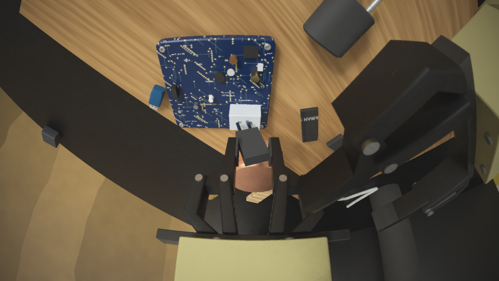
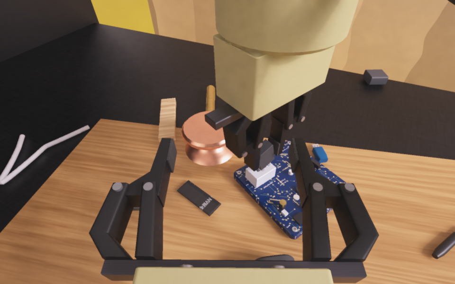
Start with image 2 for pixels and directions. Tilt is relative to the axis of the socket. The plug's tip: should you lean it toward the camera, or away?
toward

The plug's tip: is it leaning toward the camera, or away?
away

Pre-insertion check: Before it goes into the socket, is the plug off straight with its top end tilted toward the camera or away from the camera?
Its top end is tilted 16° toward the camera.

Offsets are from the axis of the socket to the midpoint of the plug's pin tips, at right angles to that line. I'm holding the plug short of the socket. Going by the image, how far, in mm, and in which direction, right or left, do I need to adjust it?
4.5 mm, left

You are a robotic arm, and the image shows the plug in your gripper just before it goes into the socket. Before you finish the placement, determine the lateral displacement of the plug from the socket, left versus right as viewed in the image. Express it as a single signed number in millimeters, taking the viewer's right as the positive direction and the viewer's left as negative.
+4.5 mm

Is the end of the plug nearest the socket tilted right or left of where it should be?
right

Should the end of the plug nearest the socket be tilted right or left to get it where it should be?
left
